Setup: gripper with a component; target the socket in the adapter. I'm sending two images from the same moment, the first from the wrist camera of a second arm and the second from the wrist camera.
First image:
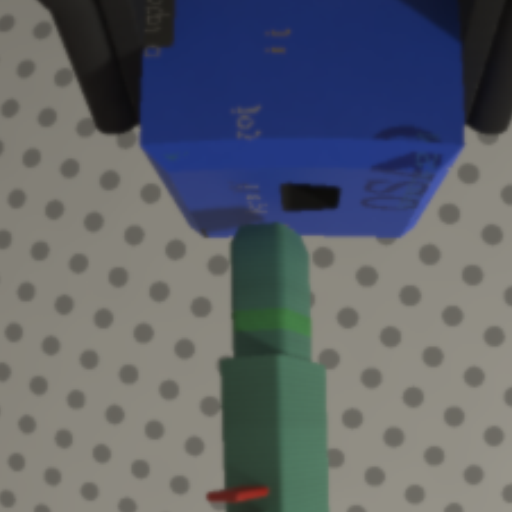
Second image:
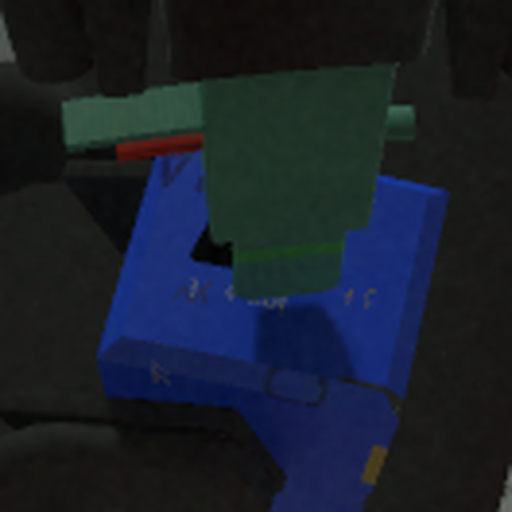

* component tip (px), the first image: (272, 232)
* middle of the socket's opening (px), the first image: (310, 198)
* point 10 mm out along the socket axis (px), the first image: (310, 305)
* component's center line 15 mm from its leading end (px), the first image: (276, 387)
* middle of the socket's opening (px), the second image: (246, 246)
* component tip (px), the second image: (283, 277)
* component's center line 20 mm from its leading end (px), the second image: (288, 154)
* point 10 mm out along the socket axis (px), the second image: (248, 192)
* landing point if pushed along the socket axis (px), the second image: (282, 288)
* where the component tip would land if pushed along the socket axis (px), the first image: (272, 210)
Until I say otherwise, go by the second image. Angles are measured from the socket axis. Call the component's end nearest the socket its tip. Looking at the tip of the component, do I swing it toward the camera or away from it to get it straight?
Away
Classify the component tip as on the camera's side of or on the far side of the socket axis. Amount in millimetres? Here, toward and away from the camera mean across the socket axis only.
4 mm to the camera's side
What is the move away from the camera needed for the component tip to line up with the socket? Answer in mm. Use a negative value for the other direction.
4
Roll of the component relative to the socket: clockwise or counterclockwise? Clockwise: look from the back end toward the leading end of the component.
counterclockwise
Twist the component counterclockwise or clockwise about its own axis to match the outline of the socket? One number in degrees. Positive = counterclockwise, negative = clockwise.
-20
